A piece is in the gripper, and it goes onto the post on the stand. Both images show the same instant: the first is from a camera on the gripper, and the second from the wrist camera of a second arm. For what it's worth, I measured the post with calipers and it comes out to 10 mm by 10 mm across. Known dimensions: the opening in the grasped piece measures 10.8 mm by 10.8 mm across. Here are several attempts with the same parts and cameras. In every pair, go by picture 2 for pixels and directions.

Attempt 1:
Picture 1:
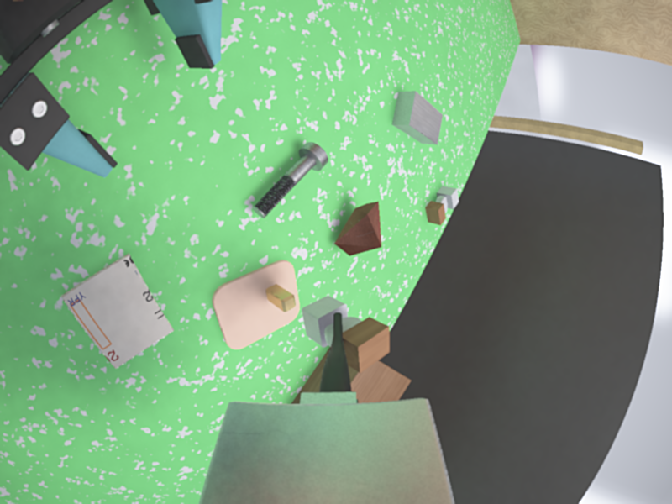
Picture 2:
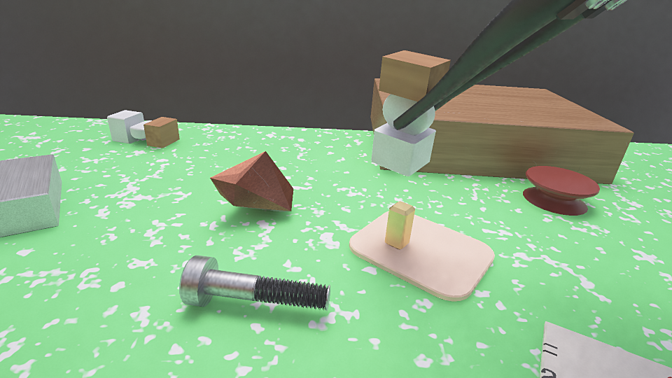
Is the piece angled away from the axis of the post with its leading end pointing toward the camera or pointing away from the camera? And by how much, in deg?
Away, 5 degrees
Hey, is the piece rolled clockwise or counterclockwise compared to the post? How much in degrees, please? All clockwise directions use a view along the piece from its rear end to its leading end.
Clockwise, 1 degree
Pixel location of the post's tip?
(402,205)
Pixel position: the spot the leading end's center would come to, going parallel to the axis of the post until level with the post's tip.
(394,202)

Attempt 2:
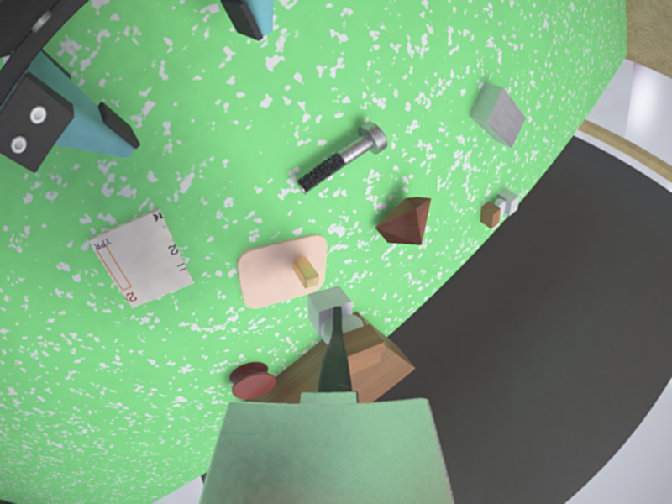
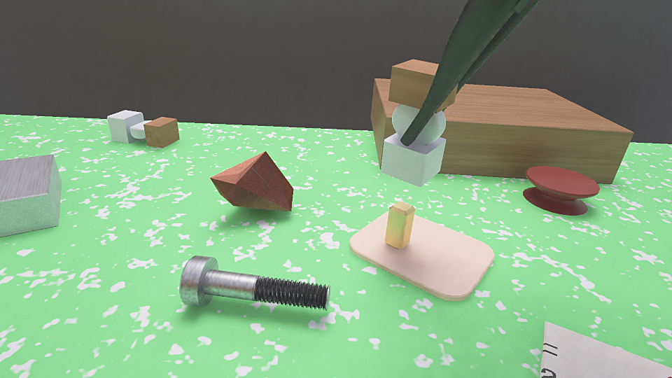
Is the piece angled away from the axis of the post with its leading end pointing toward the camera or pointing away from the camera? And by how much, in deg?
Away, 5 degrees
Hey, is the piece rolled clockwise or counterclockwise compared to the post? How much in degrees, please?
0 degrees
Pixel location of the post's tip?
(402,205)
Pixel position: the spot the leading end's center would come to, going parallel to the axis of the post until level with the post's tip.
(404,207)

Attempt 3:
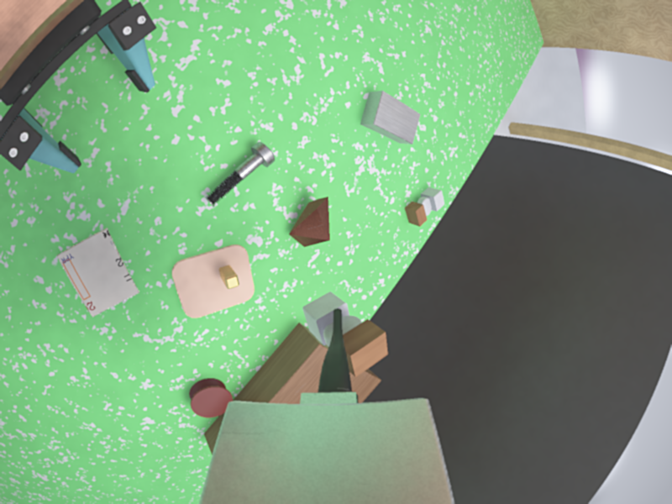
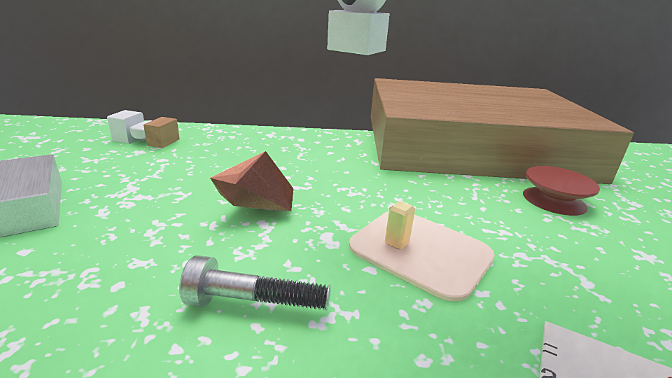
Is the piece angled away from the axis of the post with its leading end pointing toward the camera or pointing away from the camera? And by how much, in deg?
0 degrees
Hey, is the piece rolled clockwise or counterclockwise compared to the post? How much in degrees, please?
Counterclockwise, 9 degrees
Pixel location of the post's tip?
(402,205)
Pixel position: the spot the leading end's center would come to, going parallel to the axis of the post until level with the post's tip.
(346,182)

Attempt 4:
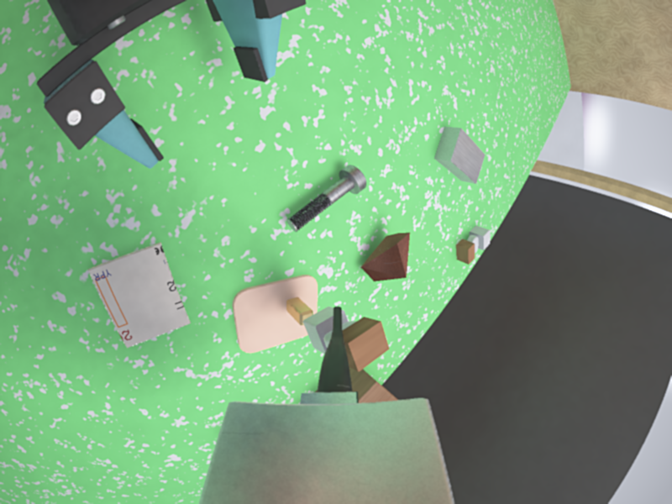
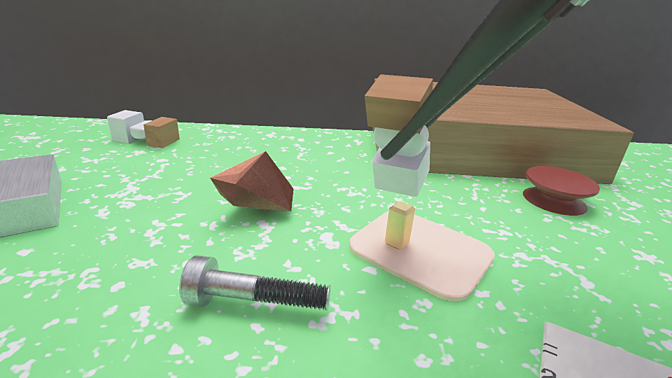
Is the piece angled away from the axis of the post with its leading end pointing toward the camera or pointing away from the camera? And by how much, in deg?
Away, 18 degrees
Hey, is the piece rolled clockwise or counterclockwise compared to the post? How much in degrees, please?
Counterclockwise, 12 degrees
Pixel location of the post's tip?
(402,205)
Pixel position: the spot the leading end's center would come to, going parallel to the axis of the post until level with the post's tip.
(398,206)

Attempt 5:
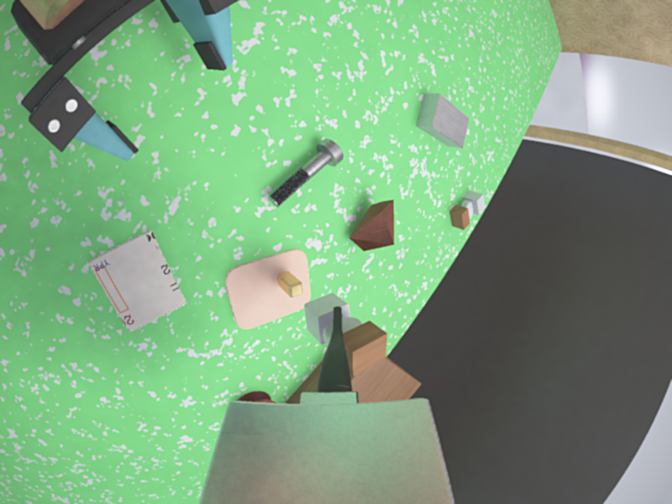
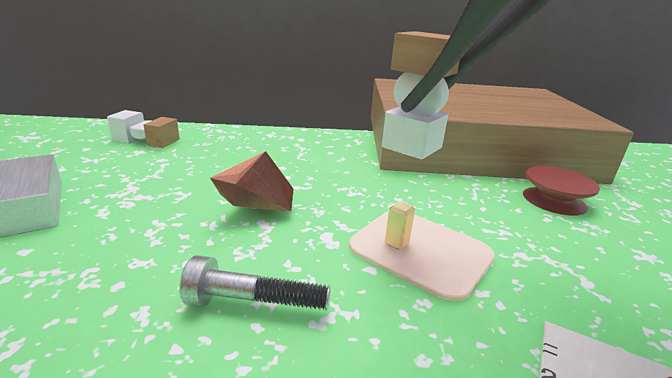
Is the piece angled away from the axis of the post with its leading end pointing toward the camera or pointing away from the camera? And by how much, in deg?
0 degrees
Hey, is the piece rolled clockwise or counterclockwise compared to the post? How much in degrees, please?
0 degrees
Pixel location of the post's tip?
(402,205)
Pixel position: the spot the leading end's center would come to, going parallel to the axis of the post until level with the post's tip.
(402,205)
